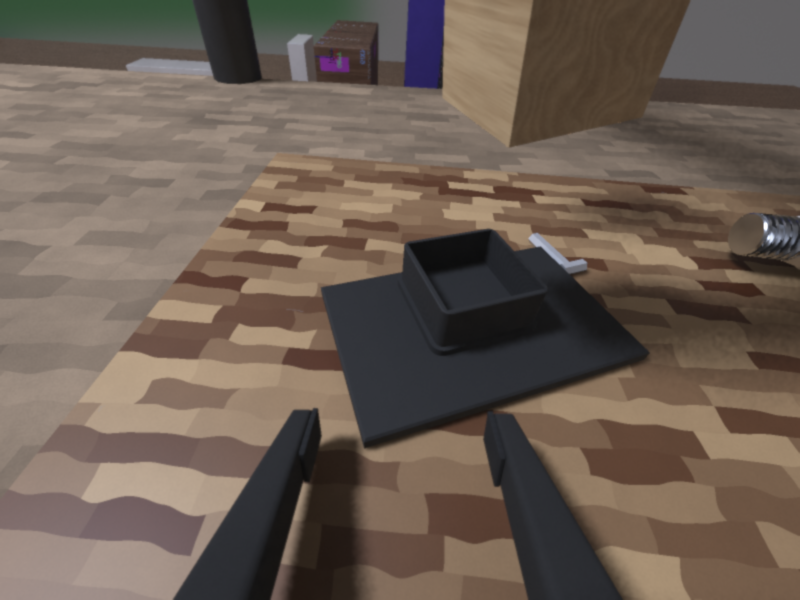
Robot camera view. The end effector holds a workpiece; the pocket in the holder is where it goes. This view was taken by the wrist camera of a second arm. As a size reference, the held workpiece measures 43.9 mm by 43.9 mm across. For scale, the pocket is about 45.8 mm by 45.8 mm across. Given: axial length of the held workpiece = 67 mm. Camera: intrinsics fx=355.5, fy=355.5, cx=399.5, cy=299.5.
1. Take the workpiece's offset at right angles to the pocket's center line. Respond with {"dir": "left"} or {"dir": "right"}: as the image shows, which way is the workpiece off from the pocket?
{"dir": "right"}
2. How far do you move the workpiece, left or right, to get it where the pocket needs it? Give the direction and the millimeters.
7 mm left
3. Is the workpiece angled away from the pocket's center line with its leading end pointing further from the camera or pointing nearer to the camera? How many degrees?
further, 4.4°
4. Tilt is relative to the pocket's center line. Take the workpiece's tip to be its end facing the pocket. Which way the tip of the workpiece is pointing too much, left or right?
It points too much to the right.
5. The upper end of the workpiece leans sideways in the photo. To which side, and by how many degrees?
Left, 5.2°
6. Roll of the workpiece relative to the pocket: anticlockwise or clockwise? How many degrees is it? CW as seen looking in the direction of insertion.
0.0°
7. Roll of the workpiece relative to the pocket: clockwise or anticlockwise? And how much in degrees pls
0.0°
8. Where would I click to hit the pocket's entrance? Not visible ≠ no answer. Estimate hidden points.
(472, 264)
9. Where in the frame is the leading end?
(533, 106)
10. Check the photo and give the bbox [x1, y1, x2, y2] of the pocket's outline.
[407, 229, 545, 310]
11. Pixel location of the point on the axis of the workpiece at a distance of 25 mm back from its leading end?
(552, 7)
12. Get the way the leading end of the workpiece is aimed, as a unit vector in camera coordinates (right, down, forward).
[0.06, 0.68, 0.73]
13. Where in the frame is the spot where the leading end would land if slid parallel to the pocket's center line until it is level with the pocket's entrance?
(487, 266)
